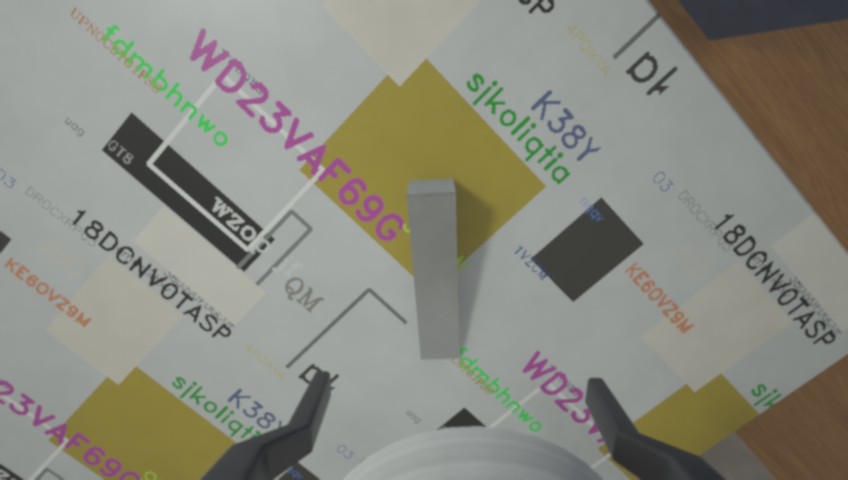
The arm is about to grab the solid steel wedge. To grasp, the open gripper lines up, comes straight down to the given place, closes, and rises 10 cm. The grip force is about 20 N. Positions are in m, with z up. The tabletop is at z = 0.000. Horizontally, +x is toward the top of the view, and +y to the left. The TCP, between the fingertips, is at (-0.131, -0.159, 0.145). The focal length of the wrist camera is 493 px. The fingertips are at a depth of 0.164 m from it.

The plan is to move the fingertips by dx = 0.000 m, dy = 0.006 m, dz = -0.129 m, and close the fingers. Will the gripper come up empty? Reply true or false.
false

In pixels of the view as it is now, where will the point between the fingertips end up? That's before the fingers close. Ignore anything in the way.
(437, 257)

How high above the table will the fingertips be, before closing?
0.016 m

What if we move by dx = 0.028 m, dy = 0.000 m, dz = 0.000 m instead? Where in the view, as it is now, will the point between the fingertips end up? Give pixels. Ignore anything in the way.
(459, 312)
